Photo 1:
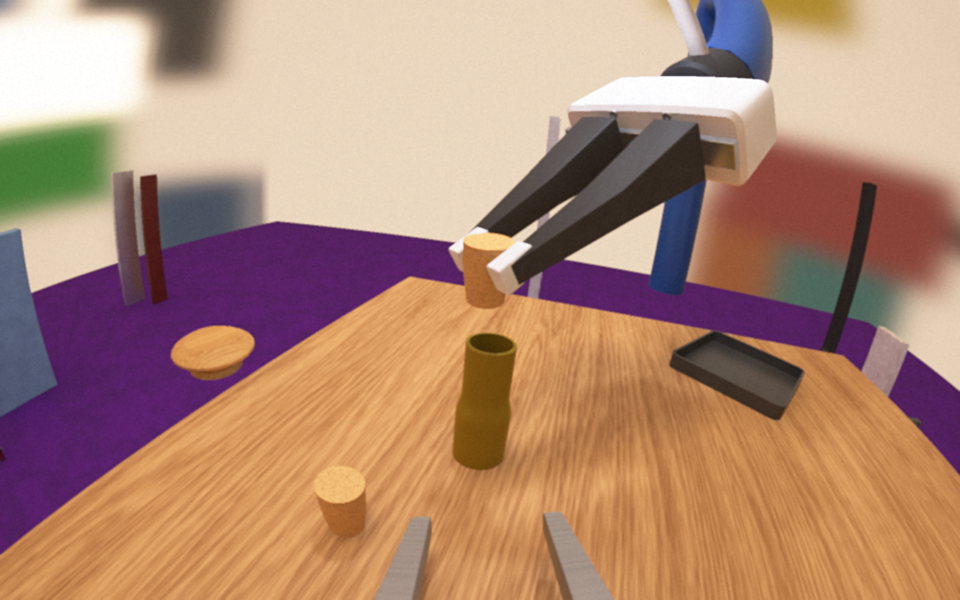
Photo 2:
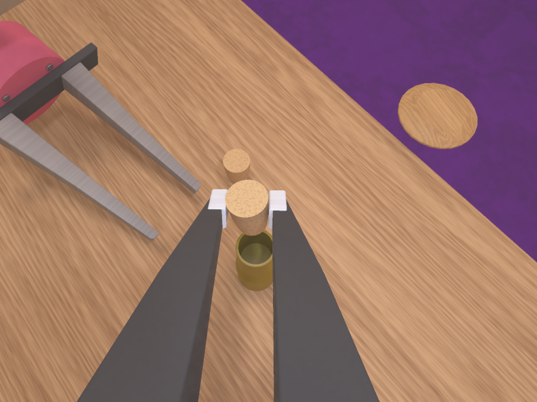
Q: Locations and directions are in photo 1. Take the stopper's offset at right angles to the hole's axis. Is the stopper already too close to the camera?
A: Yes
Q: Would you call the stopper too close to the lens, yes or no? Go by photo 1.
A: Yes
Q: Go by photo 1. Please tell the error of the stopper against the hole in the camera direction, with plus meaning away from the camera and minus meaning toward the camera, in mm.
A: -5.8 mm
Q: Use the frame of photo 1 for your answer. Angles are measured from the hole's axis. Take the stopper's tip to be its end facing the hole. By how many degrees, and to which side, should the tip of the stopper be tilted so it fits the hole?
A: 2° to the left
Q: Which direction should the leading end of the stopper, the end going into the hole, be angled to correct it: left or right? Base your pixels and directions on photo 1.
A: left
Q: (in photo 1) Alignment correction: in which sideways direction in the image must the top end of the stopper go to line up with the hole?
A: Right
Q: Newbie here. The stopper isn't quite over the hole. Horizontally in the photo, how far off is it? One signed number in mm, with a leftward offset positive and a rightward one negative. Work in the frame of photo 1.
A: +4.8 mm
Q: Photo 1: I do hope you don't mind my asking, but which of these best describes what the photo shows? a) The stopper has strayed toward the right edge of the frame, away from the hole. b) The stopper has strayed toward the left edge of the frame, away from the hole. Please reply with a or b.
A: b
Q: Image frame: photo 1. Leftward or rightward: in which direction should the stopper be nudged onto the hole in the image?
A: Rightward
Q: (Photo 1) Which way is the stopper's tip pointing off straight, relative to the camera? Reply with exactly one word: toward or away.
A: away
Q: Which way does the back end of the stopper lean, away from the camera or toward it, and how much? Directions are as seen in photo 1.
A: Toward the camera, 8 degrees.
